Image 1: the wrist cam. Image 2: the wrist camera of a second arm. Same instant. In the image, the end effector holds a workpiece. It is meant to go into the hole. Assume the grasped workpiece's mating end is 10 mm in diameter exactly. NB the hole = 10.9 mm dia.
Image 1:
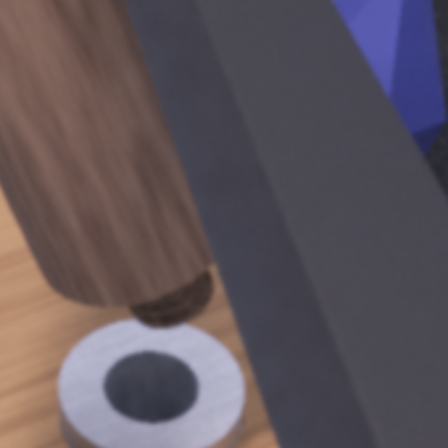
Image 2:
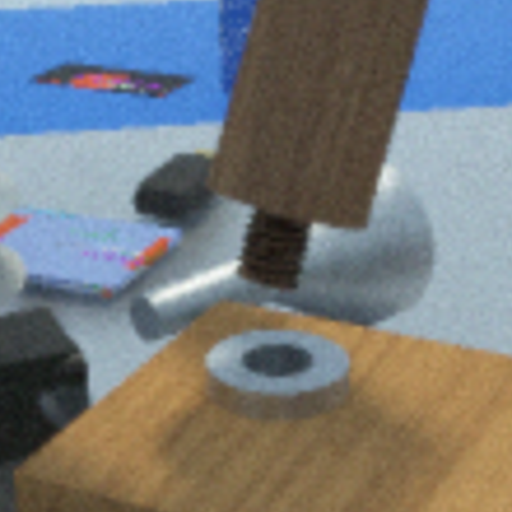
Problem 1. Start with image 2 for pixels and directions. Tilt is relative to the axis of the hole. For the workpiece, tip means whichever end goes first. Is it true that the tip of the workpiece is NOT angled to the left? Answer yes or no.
no

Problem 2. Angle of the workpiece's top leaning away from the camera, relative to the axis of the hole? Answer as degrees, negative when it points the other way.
12

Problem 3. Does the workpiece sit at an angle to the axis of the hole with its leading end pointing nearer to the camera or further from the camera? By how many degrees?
Nearer, 12°

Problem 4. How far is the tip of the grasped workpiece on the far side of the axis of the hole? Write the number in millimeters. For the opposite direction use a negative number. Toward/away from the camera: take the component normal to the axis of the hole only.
-1

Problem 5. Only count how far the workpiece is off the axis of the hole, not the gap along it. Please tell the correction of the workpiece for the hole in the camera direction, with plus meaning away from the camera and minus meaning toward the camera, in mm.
+1 mm
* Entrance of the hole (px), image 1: (151, 386)
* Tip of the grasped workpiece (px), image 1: (173, 297)
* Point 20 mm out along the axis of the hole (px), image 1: (152, 252)
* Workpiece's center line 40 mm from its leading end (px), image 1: (45, 18)
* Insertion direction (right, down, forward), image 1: [0.02, 0.88, 0.48]
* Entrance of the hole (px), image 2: (277, 359)
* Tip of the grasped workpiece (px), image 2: (265, 280)
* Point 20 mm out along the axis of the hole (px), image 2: (277, 233)
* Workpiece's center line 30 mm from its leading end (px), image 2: (321, 77)
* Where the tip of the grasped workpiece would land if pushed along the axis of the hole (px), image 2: (265, 364)
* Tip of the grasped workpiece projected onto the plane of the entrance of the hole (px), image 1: (171, 386)
